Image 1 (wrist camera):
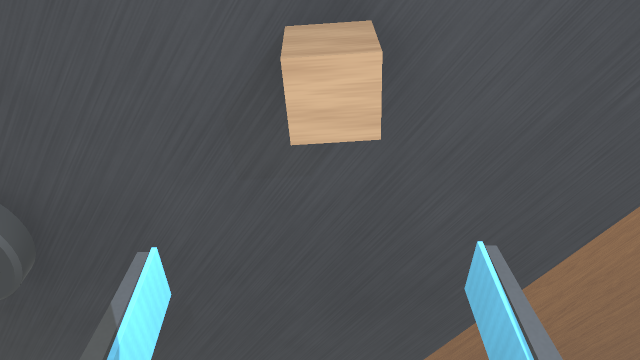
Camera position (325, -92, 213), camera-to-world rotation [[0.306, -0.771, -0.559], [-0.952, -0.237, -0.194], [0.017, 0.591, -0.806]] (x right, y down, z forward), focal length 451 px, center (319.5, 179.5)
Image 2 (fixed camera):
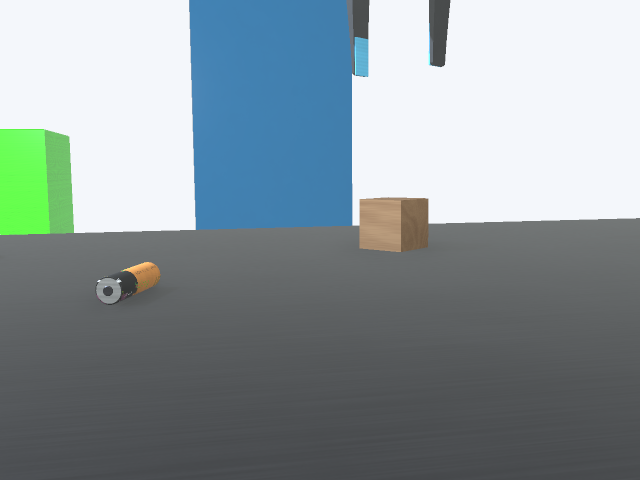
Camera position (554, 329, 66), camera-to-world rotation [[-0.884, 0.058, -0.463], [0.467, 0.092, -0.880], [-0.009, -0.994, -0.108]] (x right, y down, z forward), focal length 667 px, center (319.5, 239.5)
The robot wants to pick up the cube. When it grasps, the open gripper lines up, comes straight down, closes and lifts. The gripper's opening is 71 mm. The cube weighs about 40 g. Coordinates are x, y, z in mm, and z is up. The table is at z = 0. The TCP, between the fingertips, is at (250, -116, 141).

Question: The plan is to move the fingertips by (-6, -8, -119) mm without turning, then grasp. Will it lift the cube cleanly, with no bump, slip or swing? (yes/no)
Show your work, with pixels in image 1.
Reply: Open fingertips: (249, 85) and (405, 83)
Their height above the table: 22 mm
Way in: clear.
The fingers overlap it by 18 mm from their tips.
Width at the pads: 40 mm
Once gripped, the pads press on it head-on.
Weight: about 40 g
Center of mass: (331, 81), 0 mm horizontally from the middle of where it's gripped
The pads can hold that.
Answer: yes
